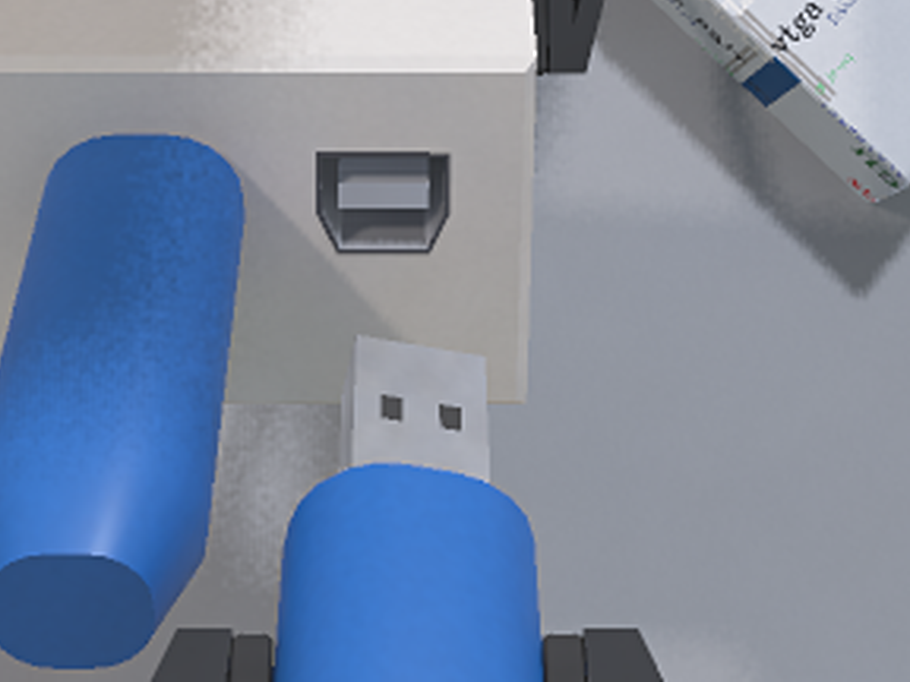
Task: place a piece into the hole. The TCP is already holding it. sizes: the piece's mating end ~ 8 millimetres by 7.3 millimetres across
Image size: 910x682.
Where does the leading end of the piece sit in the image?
(408, 388)

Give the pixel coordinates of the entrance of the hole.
(383, 203)

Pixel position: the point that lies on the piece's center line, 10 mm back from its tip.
(407, 518)

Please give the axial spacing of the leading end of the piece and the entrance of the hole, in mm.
18

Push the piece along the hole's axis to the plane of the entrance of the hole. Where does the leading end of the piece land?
(408, 195)

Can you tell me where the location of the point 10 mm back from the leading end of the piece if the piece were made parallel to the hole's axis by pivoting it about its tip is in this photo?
(407, 518)

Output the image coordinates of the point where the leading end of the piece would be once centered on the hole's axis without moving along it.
(379, 397)

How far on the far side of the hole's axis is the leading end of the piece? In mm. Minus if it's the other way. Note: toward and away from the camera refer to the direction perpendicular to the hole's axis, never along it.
-1

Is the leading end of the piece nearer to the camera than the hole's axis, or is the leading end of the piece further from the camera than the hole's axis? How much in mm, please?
1 mm nearer

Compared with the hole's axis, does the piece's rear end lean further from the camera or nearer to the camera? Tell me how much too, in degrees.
0°

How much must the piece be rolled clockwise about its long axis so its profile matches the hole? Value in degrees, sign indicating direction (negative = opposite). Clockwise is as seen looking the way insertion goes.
-12

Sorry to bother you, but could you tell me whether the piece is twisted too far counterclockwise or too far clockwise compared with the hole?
Clockwise

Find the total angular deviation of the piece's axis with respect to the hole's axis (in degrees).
0
